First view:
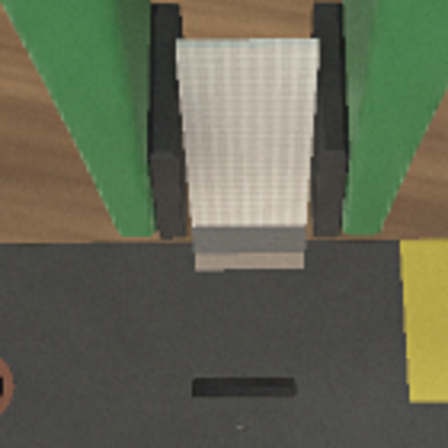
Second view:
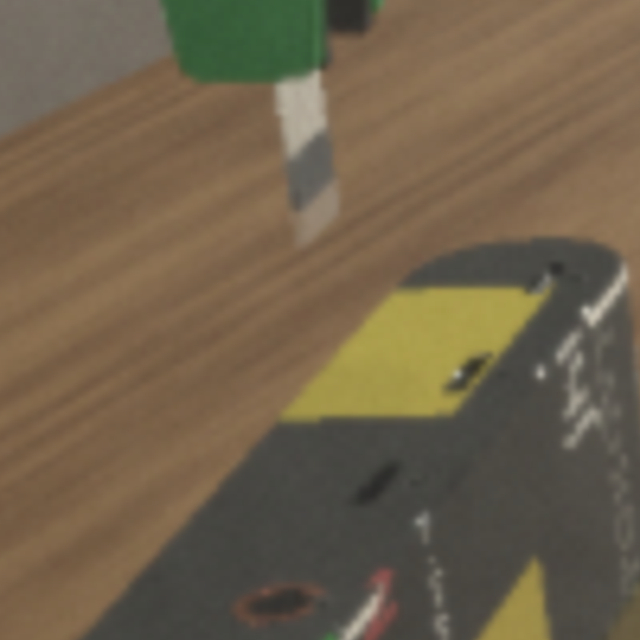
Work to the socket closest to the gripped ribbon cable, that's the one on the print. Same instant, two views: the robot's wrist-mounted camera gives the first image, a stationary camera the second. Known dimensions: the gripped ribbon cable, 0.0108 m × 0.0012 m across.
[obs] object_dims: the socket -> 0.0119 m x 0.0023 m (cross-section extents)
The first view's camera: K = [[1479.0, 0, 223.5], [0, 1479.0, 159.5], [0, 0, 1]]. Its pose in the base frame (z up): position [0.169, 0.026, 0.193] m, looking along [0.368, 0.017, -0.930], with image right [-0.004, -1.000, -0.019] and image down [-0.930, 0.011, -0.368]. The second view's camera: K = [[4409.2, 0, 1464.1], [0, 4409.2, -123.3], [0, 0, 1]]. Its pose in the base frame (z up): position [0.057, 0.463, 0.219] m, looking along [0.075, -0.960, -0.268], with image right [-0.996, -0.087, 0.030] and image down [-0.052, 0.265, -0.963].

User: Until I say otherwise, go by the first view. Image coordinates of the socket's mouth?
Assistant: (244, 386)

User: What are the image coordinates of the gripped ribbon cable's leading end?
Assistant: (249, 263)

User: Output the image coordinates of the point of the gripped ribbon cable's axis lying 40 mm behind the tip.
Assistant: (247, 58)

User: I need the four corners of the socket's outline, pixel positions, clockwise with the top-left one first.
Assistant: (194, 377), (295, 376), (295, 395), (194, 395)

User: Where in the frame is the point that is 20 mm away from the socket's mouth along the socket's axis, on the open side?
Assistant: (243, 325)

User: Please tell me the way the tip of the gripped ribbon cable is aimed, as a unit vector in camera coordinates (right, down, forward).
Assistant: [0.02, 0.45, 0.89]

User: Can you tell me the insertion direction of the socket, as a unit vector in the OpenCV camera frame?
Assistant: [0.02, 0.45, 0.89]

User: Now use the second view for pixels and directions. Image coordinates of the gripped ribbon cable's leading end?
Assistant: (318, 228)

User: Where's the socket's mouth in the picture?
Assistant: (379, 481)

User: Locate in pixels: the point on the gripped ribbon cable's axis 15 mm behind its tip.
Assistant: (300, 97)

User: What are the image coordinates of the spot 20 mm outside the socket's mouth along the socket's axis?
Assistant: (355, 310)

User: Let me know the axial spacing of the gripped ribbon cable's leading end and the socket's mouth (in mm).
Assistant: 29.2 mm

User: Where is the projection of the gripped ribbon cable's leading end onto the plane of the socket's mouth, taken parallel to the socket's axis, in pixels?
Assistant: (353, 479)

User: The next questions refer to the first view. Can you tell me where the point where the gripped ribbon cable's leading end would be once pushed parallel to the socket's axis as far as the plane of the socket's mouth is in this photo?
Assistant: (250, 360)

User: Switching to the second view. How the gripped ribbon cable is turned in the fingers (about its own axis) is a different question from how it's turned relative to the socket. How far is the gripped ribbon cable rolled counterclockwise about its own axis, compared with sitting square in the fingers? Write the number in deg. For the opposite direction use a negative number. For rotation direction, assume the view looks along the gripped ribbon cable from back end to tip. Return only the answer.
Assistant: 0

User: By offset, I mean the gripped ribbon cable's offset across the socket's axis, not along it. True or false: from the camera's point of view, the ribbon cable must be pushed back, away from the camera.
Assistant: False

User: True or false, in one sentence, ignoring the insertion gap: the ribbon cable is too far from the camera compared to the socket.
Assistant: True, it is too far from the camera.

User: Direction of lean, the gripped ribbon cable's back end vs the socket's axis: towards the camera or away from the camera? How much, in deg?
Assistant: 0°

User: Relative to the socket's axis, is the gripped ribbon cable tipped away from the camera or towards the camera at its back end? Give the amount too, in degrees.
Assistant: 0°
